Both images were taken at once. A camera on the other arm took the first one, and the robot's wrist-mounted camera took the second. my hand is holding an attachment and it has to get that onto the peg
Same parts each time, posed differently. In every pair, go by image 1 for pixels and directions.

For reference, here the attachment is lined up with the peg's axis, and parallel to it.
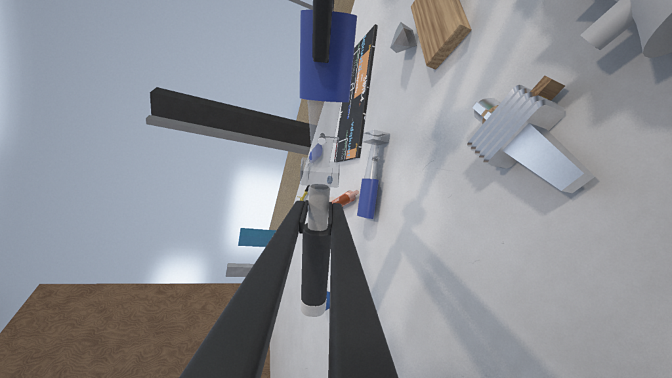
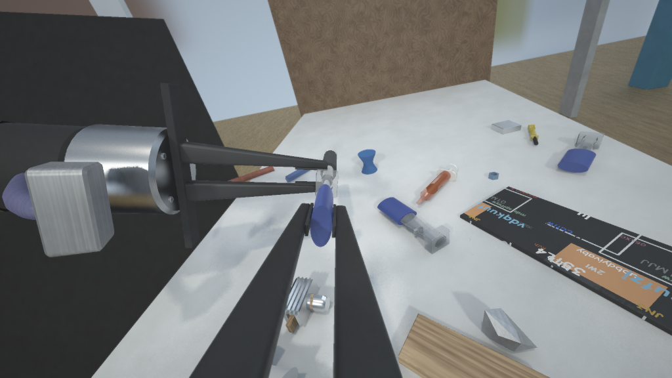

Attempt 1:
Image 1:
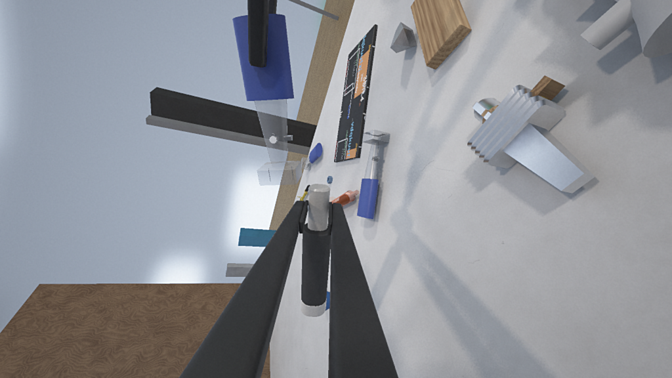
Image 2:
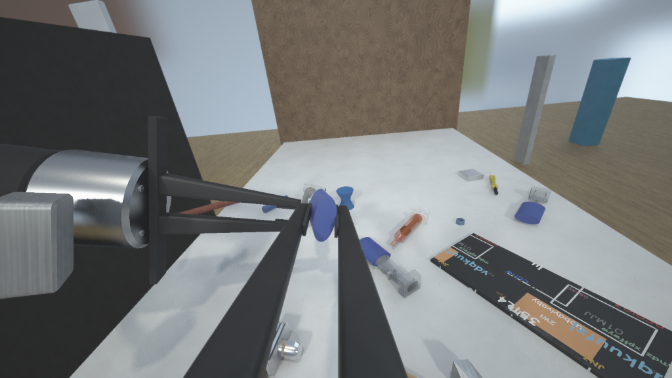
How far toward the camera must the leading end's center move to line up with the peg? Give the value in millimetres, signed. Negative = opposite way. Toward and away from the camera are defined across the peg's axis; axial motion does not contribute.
3.7
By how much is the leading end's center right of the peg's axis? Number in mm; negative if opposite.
-21.5
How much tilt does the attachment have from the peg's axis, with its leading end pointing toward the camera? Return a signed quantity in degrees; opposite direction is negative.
5
